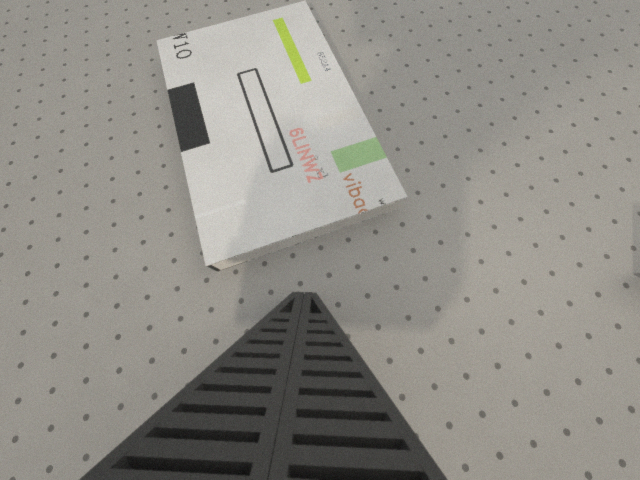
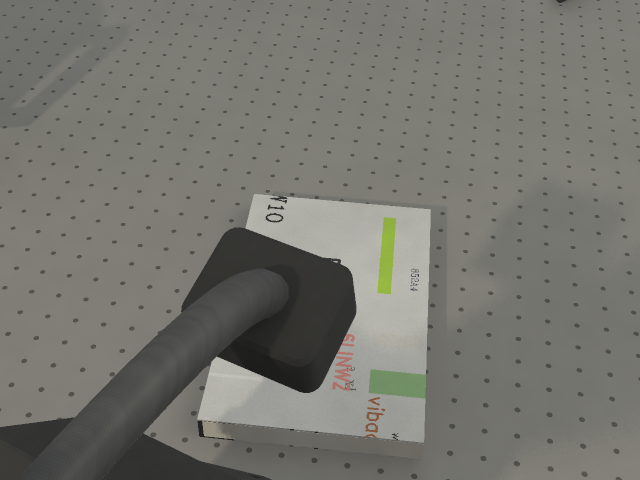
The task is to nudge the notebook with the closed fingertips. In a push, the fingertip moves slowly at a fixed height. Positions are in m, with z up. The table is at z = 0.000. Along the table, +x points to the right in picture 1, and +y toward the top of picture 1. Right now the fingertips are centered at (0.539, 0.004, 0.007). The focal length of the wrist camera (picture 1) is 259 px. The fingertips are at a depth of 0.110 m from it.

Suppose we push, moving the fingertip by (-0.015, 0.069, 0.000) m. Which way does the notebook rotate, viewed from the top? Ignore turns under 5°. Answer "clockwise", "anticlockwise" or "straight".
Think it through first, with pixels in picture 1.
The push goes from (304, 303) to (278, 164).
In picture 1, it goes mostly up.
The center of mass is at (267, 117).
The push's line passes through the center of mass.
Pushing up, through the center of mass, slides it with almost no turn.
Answer: straight
